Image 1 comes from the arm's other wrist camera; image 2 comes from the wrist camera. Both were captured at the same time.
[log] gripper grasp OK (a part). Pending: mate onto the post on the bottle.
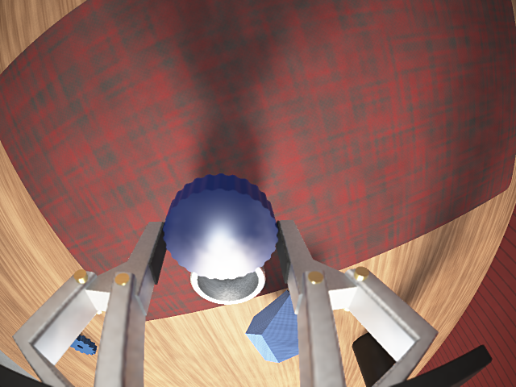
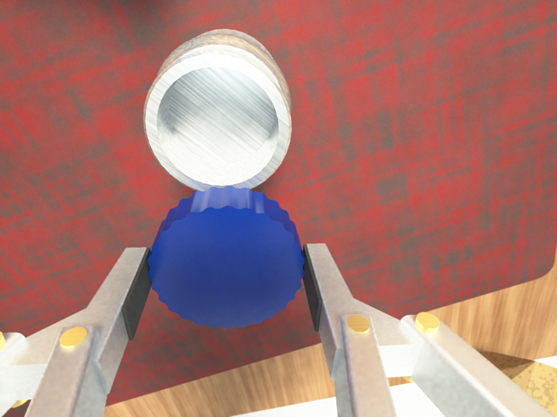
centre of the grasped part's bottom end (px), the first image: (221, 221)
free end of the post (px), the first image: (227, 282)
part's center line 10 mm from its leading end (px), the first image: (220, 237)
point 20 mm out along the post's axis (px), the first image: (228, 314)
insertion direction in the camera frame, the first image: [-0.10, -0.47, 0.88]
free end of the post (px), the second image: (219, 131)
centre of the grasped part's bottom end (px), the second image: (229, 249)
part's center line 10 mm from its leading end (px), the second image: (228, 269)
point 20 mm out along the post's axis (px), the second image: (212, 159)
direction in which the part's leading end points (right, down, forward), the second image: [-0.09, -0.48, 0.87]
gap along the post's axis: 0.4 mm
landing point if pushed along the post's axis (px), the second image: (229, 248)
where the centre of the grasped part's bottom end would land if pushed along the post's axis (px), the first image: (221, 221)

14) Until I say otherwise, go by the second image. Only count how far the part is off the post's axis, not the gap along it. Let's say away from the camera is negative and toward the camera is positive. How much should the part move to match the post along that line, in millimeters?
+36.9 mm

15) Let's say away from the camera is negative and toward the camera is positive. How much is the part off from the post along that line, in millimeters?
-36.9 mm

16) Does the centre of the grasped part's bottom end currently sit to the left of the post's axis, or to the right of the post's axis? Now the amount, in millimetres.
right, 6.4 mm

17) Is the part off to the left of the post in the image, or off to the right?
It's off to the right.

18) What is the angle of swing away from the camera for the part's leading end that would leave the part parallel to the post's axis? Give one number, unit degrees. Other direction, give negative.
-1

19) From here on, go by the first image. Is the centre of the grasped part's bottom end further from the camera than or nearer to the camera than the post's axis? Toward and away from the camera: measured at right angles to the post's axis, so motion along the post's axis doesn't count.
nearer

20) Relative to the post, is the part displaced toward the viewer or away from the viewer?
Toward the viewer
